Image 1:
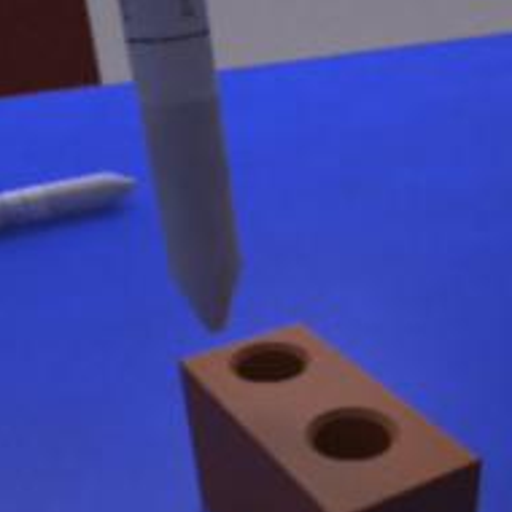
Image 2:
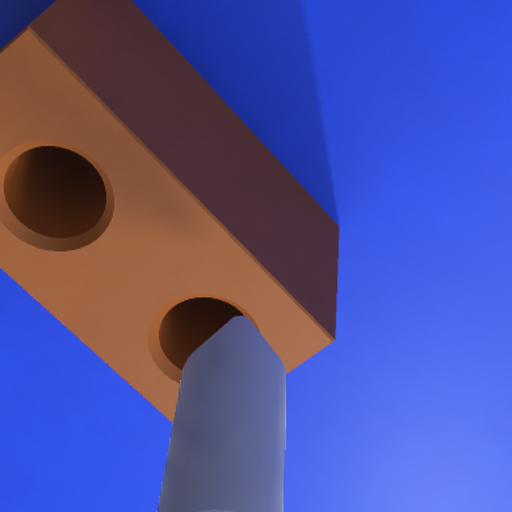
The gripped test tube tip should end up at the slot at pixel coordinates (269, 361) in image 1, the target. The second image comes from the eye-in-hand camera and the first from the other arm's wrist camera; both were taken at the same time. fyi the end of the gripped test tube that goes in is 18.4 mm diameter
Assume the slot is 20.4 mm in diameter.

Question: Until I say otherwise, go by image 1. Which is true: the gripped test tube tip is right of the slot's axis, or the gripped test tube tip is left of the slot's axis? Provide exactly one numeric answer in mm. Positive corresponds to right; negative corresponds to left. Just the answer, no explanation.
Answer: -14.1
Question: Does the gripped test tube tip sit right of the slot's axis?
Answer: no
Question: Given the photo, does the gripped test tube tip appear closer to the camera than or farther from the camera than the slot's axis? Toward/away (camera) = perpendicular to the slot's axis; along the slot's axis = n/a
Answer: closer
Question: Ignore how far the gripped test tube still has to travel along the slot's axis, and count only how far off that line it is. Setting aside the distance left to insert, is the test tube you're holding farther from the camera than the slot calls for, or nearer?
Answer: Nearer
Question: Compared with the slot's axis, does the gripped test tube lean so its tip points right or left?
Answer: right
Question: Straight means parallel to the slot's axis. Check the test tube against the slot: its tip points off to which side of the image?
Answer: Right
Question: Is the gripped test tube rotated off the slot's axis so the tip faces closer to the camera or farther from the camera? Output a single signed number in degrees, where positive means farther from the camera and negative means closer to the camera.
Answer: -3.1
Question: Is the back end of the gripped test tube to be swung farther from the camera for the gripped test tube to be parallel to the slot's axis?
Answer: no
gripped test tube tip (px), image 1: [215, 329]
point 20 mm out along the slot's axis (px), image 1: [264, 298]
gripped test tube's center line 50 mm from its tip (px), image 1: [182, 129]
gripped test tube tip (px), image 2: [240, 325]
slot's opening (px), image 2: [204, 343]
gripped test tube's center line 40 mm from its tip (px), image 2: [224, 473]
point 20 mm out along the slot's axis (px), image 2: [190, 399]
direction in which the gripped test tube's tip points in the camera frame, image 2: [-0.07, -0.46, 0.89]
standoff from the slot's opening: 18.4 mm
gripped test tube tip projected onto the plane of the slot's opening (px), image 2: [249, 278]
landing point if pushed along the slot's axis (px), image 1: [222, 388]
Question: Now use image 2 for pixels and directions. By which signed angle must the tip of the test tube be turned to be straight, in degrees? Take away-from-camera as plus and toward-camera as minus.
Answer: +1.8°
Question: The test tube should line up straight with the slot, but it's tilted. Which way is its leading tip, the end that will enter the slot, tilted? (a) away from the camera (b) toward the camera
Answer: b
